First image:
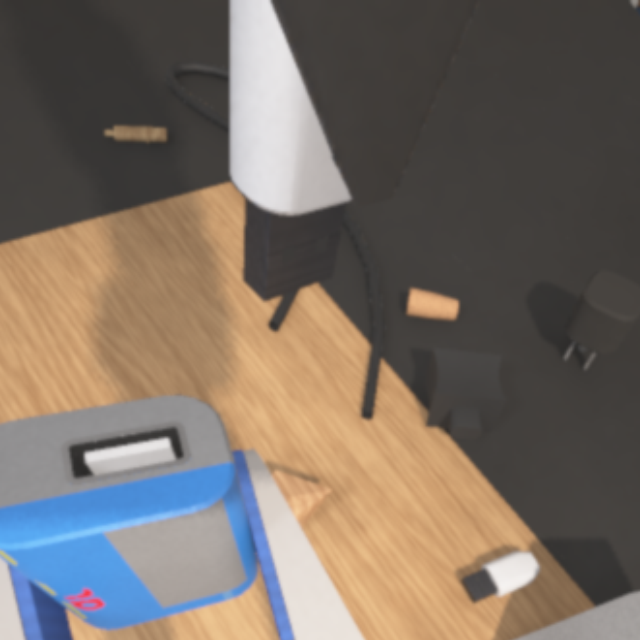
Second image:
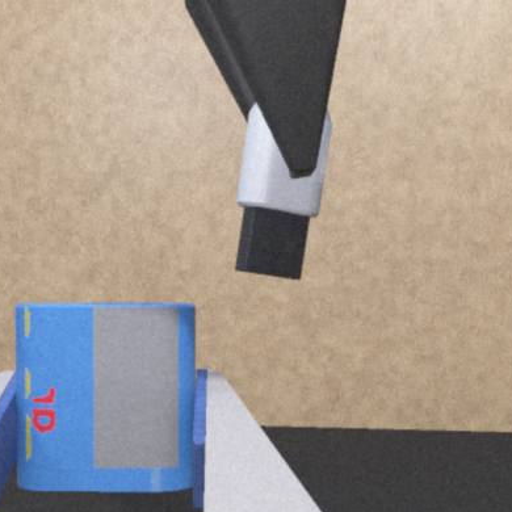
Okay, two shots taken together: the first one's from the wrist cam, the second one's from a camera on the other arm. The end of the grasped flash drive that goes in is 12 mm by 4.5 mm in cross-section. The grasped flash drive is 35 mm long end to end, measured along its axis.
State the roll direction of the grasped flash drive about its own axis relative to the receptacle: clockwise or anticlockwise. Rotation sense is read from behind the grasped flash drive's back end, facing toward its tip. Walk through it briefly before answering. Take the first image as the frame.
Across its tip, its midline runs from (252,292) to (322,268)
Matched to the receptacle, that would run from (244,279) to (331,281)
So it's rolled about 24° anticlockwise
Answer: anticlockwise
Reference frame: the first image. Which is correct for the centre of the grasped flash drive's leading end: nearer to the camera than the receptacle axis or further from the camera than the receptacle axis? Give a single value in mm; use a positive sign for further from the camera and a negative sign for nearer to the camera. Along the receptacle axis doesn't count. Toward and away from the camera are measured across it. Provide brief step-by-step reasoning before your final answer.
The first image: tip at (289,280), receptacle at (127,452)
The second image: tip at (267,275), receptacle at (125,303)
Let g be the gap along the axis, d the offset away from the first image's camera, and s the offset to the right in the first image
s ≈ 24.1 mm
In the first image it looks 12.8 mm out along the axis: 0.63 g + 0.75 d - 0.21 s = 12.8
In the second image it looks 5.2 mm out along the axis: 1.0 g + 0.02 d = 5.2
Solving: g = 4.8 mm, d = 19.8 mm
Answer: +19.8
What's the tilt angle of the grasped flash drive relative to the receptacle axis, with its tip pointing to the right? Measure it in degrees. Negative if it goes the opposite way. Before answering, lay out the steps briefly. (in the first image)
Tip at (289,280)
10 mm back along its center line: (297,201)
If it were straight, that would be at (285,202)
The difference has a component of 12.3 px to the right
At about 8.48 px/mm, that's 12.3 / 8.48 = 1.5 mm
Its back end leans asin(1.5 / 10) = 9° that way, so its tip points to the left
Answer: -9
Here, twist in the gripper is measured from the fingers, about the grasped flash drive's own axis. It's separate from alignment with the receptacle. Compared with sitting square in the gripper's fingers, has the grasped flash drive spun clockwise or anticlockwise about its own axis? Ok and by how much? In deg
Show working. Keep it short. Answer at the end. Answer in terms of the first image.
Across its tip, its midline runs from (252,292) to (322,268)
Square in the fingers, that would run from (244,279) to (331,281)
So it's rolled about 24° anticlockwise
Answer: anticlockwise, 24°
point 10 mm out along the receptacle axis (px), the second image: (125,243)
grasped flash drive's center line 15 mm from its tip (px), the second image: (279,195)
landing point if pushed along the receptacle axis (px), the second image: (267,301)
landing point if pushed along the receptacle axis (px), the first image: (290,311)
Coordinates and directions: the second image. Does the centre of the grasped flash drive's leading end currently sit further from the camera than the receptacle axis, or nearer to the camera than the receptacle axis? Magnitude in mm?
further, 18.5 mm
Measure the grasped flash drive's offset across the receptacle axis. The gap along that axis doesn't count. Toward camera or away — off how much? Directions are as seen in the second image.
18.5 mm away from the camera.
